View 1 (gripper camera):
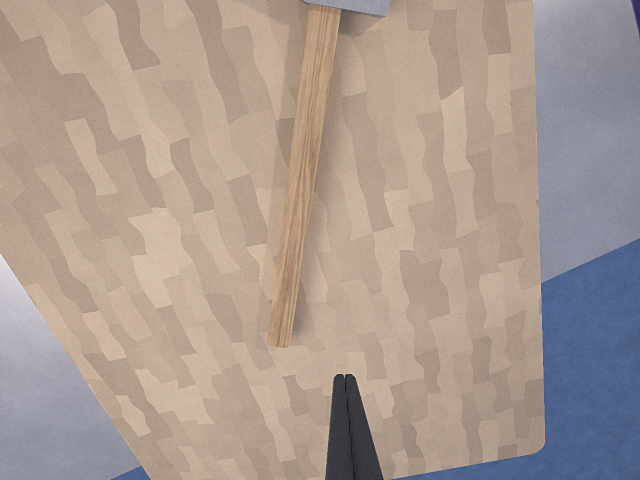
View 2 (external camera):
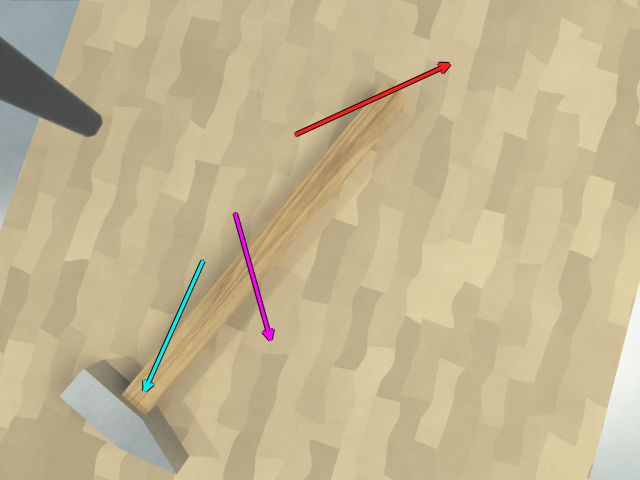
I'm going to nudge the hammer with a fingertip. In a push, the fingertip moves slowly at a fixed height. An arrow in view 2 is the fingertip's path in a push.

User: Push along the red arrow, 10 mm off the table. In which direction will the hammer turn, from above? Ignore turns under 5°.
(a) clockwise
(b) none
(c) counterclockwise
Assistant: b
